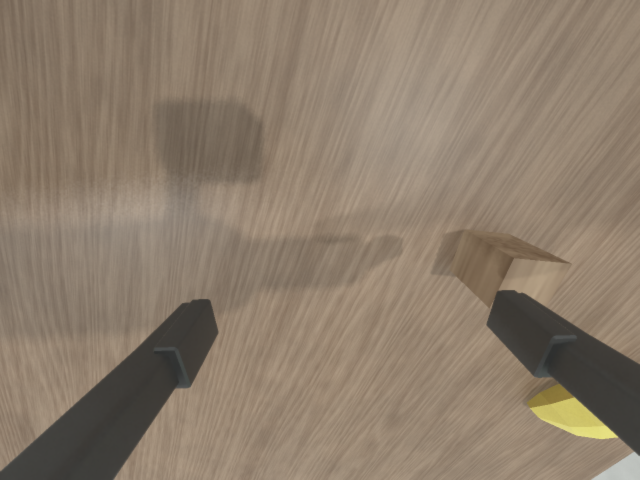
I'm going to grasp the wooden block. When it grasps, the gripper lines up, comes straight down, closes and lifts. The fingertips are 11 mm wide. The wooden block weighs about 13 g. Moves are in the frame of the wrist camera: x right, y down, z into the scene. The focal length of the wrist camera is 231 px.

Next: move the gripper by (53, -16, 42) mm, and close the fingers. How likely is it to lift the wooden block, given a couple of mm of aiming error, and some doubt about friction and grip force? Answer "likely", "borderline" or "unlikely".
likely

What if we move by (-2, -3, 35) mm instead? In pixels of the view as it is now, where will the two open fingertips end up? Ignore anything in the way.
(245, 285) and (431, 280)
